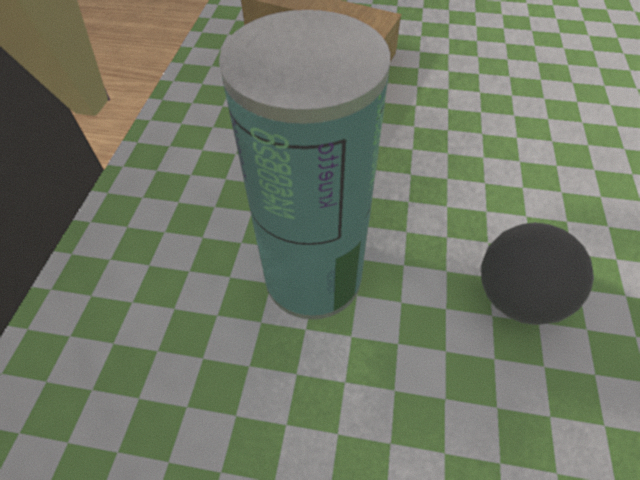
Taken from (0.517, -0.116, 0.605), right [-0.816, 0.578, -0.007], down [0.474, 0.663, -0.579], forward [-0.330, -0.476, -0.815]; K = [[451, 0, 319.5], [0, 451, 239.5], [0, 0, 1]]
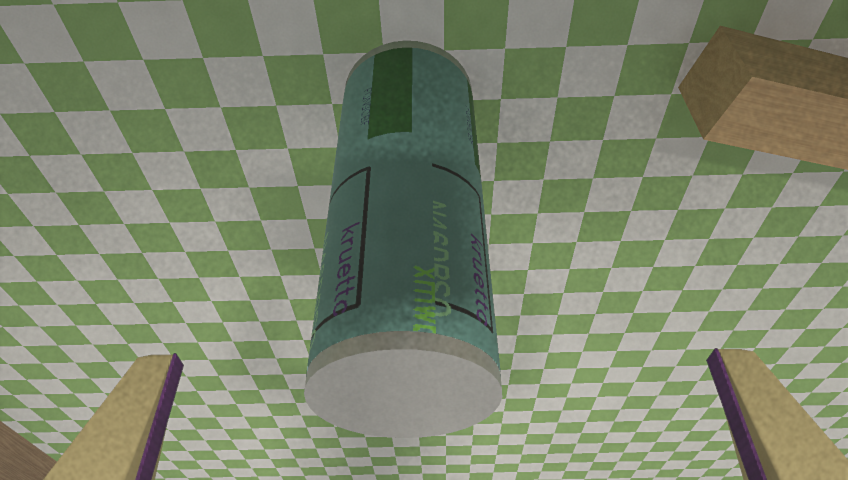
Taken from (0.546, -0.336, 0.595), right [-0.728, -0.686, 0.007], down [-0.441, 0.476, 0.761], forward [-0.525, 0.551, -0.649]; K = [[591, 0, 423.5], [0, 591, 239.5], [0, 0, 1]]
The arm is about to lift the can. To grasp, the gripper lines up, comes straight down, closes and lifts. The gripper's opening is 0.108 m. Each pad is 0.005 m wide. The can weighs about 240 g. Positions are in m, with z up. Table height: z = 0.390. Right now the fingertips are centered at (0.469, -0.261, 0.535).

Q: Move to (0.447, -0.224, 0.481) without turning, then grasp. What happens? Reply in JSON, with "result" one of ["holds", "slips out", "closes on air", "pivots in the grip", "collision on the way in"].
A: {"result": "holds"}
